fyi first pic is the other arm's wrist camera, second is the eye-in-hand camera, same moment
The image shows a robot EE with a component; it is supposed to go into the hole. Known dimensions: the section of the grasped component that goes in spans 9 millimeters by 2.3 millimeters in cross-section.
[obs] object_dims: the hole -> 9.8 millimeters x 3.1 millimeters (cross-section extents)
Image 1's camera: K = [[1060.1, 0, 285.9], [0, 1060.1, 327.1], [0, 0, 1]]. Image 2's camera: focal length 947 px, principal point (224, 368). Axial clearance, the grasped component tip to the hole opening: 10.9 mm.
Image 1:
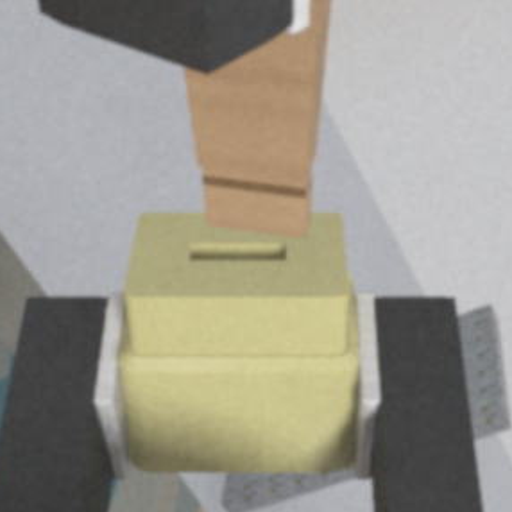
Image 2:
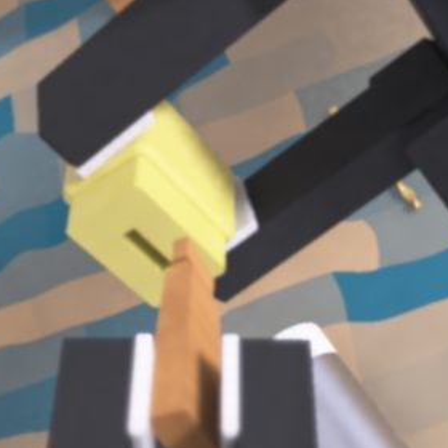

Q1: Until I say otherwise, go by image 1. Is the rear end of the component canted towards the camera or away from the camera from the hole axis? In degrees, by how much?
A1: 0.0 degrees
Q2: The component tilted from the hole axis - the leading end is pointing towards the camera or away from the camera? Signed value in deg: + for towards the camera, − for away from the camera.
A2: 0.0
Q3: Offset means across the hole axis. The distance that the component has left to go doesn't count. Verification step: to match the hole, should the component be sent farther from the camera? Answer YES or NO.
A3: YES
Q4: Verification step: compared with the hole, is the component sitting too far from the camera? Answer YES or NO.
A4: NO
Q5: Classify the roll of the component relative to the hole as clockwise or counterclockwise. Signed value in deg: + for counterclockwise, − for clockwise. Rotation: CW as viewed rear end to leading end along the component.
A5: -14.2
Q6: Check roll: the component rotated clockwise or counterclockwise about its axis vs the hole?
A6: Clockwise
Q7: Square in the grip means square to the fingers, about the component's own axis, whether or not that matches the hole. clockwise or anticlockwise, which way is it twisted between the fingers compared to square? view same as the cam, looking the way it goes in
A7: anticlockwise
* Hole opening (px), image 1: (238, 251)
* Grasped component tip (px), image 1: (258, 225)
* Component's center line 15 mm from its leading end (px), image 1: (255, 65)
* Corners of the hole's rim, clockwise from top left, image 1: (191, 243), (286, 243), (286, 260), (189, 260)
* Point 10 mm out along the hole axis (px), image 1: (235, 166)
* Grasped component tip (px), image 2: (193, 258)
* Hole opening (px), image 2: (147, 251)
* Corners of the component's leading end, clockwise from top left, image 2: (174, 240), (188, 235), (212, 276), (198, 279)
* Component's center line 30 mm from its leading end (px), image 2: (187, 428)
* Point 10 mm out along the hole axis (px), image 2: (143, 297)
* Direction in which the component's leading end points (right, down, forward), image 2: [0.01, -0.77, 0.63]
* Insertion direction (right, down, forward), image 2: [0.01, -0.77, 0.63]
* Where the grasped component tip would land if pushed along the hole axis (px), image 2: (195, 207)
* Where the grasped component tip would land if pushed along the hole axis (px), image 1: (260, 322)
